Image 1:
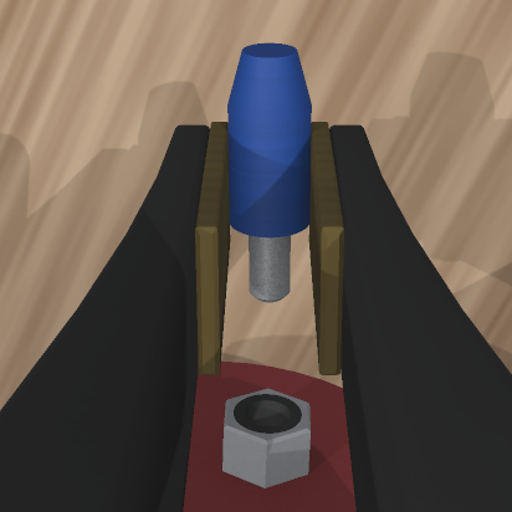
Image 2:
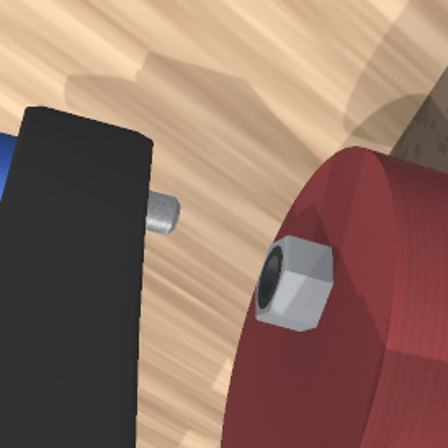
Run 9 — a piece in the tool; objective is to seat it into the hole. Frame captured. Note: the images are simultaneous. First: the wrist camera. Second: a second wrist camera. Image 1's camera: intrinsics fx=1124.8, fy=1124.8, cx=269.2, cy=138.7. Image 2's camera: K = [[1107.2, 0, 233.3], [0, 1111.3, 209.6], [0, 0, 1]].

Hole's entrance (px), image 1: (267, 413)
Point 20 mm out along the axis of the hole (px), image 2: (132, 239)
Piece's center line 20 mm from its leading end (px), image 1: (269, 156)
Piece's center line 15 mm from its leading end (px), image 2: (71, 190)
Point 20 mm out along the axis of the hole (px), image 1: (273, 278)
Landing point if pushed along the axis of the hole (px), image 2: (269, 244)
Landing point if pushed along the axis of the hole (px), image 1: (265, 386)
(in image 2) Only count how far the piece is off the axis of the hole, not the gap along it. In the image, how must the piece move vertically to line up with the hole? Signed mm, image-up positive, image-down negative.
-4.5 mm
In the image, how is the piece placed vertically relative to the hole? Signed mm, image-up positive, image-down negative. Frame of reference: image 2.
+4.5 mm
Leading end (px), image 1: (269, 295)
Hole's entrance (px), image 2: (269, 277)
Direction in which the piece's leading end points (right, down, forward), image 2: [0.95, 0.25, 0.21]
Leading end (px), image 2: (176, 217)
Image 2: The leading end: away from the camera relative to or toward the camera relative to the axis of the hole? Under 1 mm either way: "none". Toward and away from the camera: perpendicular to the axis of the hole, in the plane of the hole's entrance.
Away
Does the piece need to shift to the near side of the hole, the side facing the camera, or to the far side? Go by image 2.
near
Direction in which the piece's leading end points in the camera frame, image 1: [0.00, 0.94, 0.34]
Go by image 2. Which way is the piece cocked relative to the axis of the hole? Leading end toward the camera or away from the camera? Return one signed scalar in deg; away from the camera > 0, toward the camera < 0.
-1
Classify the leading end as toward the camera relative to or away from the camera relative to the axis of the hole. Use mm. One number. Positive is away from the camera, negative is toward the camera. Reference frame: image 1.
6.5
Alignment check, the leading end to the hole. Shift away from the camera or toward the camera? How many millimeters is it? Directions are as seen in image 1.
Toward, 6.5 mm
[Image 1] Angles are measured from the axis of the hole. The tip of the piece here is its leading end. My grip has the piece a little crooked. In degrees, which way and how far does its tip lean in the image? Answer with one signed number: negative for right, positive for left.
-2°
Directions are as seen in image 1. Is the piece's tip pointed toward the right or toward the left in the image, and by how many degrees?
Toward the right, 2°
